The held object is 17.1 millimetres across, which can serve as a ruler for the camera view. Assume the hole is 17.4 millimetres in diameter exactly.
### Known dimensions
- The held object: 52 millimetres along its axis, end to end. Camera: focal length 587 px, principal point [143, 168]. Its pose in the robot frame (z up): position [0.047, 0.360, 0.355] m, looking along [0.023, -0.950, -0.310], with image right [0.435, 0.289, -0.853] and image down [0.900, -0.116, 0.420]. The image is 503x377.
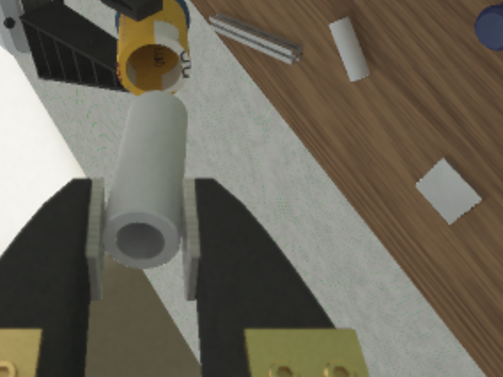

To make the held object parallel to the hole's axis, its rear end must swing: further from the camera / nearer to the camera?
further
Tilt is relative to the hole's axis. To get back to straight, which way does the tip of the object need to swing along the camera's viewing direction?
Toward the camera
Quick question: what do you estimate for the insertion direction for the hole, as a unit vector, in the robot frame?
[-0.59, -0.63, -0.51]
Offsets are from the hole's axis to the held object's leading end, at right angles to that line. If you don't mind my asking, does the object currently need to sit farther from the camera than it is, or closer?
closer
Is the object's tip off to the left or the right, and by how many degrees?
The right, 5.0°
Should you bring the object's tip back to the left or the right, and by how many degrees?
The left, 5.0°
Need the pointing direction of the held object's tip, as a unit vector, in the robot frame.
[-0.46, -0.68, -0.57]
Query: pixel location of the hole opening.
[153, 68]
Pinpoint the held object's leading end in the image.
[157, 117]
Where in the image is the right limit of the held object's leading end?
[187, 117]
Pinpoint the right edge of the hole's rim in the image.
[182, 67]
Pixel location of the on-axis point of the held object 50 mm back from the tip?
[141, 234]
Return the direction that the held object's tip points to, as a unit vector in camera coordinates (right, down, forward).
[0.09, -0.57, 0.81]
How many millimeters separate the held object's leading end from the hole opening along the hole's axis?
21 mm
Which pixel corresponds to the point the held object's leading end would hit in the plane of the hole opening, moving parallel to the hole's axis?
[156, 76]
